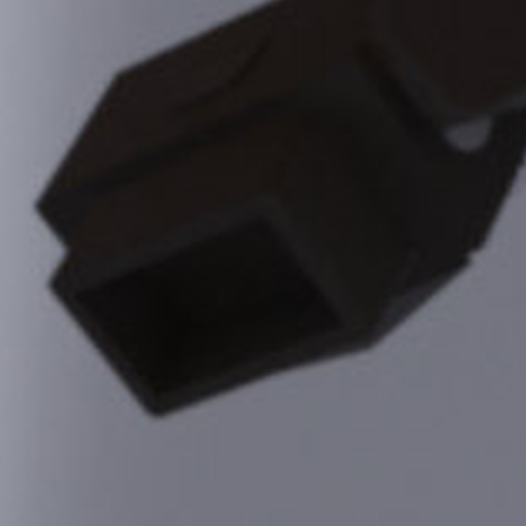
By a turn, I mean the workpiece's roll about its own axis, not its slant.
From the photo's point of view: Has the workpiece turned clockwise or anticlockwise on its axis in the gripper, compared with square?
clockwise
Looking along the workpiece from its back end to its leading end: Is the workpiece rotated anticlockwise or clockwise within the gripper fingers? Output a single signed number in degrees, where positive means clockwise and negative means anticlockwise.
-17
